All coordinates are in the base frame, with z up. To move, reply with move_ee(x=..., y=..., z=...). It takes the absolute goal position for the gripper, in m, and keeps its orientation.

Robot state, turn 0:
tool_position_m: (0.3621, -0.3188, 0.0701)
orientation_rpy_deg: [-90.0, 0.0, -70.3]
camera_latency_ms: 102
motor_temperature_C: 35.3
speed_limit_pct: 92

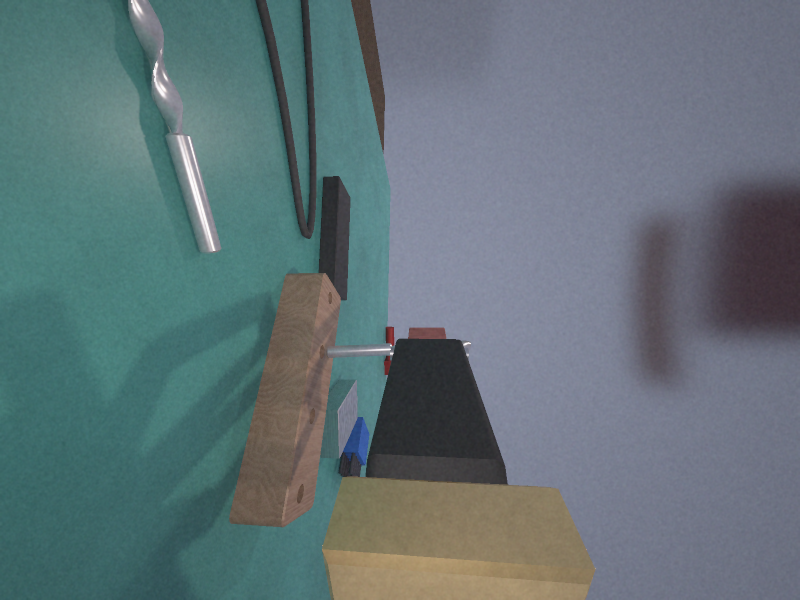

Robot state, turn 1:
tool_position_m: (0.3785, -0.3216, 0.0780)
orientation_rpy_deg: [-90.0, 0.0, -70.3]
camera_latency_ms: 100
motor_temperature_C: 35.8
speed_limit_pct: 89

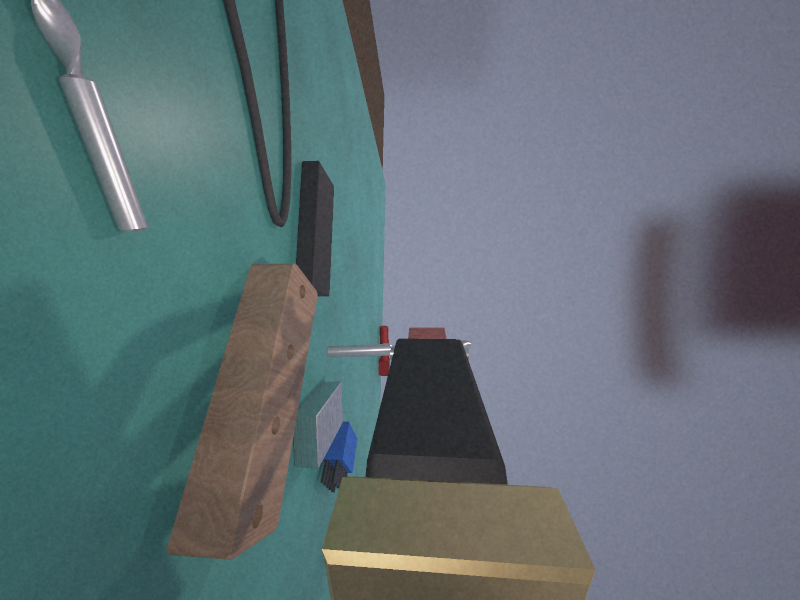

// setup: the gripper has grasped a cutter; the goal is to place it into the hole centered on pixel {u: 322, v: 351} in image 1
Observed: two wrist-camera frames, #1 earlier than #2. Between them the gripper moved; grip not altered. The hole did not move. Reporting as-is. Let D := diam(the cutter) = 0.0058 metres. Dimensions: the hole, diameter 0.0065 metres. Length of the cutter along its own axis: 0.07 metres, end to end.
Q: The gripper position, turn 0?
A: (0.3621, -0.3188, 0.0701)
